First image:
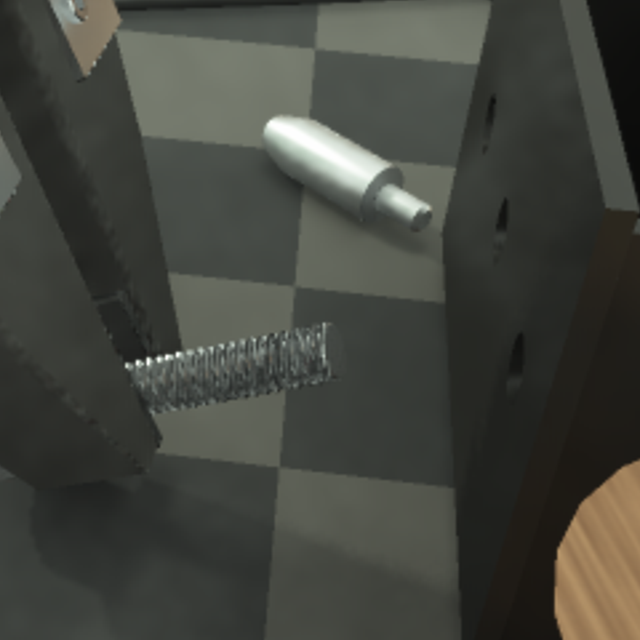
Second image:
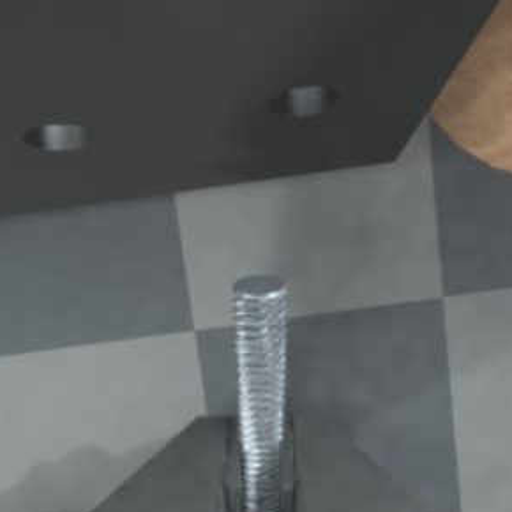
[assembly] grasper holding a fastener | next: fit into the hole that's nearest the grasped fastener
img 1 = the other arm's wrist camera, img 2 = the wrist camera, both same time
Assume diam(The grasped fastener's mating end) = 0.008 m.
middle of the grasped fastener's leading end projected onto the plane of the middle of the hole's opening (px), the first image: (499, 370)
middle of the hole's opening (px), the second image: (303, 102)
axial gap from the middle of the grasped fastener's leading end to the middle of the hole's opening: 20.9 mm
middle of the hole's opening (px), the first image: (515, 369)
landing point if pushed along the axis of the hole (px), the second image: (240, 129)
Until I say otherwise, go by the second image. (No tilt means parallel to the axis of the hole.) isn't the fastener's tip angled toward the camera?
yes
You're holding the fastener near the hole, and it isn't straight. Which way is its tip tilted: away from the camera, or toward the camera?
toward
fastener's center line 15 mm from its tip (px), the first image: (230, 371)
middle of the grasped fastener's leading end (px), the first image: (335, 351)
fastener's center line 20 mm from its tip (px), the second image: (260, 401)
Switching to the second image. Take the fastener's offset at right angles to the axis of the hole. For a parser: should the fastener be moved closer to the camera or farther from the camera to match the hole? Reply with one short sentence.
It should be moved closer to the camera.
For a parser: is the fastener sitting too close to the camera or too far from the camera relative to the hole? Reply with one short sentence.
It is too far from the camera.
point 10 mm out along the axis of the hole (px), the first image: (431, 360)
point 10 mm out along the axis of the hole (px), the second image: (312, 185)
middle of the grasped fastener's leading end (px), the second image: (259, 284)
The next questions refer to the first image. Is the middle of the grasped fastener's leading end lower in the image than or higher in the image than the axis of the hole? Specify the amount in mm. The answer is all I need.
0.3 mm lower
